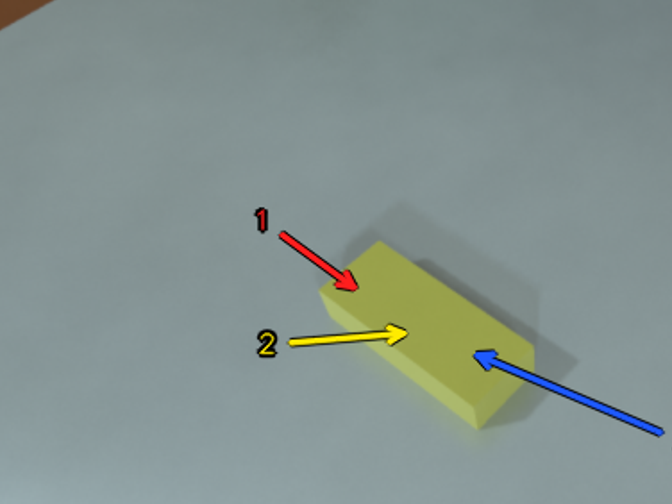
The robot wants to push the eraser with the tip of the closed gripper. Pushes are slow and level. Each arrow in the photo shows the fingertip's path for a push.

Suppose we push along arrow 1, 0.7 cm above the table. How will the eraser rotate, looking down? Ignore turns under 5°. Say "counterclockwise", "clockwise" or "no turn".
no turn
